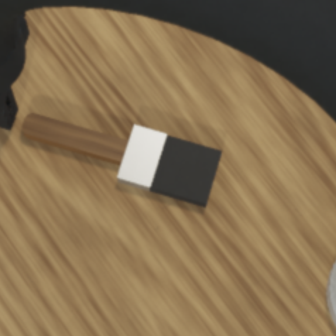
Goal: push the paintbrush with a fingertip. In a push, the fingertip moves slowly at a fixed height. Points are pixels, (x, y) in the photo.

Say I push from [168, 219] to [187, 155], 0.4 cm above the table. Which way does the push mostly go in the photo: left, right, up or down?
up

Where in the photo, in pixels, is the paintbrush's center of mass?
[134, 155]

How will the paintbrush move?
It slides, and turns counterclockwise by about 30° (seen from above).
